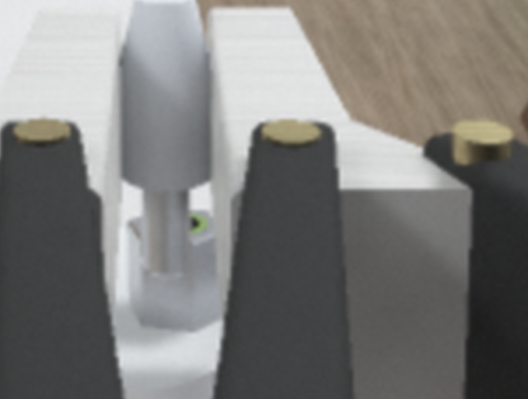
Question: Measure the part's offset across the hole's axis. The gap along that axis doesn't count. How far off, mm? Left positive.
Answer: 1.3 mm
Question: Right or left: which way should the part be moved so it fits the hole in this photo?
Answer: right
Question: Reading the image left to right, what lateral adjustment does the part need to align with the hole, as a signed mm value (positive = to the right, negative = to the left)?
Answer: +1.3 mm
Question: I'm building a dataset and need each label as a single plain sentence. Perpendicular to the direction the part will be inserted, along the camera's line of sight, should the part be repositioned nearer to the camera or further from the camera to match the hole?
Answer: It should be repositioned further from the camera.
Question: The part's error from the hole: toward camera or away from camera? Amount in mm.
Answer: Toward camera, 14.9 mm.
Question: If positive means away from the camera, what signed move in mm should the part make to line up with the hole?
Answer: +14.9 mm
